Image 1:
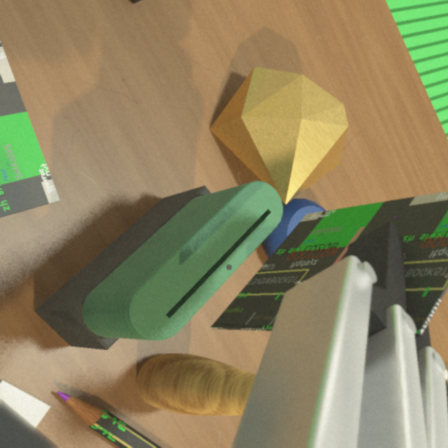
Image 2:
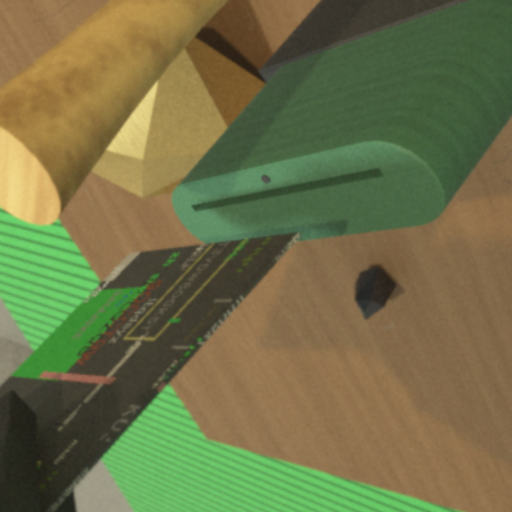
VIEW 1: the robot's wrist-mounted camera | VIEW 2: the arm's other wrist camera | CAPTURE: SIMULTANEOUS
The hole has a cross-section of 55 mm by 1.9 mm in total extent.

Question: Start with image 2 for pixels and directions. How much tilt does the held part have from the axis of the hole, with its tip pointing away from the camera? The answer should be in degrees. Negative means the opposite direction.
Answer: -1
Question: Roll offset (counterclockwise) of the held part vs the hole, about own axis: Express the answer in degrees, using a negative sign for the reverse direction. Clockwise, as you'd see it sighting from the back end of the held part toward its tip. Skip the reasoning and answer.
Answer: 1
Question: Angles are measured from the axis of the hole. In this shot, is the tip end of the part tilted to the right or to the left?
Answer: It's tilted to the right.
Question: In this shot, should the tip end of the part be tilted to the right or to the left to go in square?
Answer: It should be tilted to the left.
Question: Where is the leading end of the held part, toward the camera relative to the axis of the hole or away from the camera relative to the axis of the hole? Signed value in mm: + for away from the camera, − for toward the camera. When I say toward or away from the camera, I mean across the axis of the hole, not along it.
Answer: -2.4
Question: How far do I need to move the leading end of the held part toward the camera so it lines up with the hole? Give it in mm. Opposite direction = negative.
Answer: -2.4
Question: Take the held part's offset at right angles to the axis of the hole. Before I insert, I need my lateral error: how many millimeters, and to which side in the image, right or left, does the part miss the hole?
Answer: 4.2 mm, left
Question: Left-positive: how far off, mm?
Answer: 4.2 mm
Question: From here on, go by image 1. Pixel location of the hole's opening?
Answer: (222, 259)
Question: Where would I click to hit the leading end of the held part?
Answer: (262, 267)
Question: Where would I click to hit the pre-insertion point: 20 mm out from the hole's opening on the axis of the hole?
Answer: (252, 256)
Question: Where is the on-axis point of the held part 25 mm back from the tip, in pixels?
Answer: (310, 263)
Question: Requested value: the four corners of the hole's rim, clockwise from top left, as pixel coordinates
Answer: (267, 209), (270, 213), (170, 317), (166, 313)
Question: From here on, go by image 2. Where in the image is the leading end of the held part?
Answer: (205, 245)
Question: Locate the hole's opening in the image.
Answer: (276, 192)
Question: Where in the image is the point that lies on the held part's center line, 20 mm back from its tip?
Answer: (141, 313)
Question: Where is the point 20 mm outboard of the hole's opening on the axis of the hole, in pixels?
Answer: (222, 258)
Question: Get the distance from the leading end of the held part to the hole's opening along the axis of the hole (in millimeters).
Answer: 21.4 mm
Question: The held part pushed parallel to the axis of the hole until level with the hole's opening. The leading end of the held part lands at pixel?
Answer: (264, 174)
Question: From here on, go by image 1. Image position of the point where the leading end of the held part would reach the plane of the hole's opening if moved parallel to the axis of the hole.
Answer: (230, 270)
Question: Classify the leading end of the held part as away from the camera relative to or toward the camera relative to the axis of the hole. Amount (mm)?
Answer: Away, 2.7 mm
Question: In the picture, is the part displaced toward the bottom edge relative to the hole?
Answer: Yes
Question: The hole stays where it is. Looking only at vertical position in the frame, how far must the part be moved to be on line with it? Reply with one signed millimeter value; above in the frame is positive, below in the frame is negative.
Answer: +4.0 mm
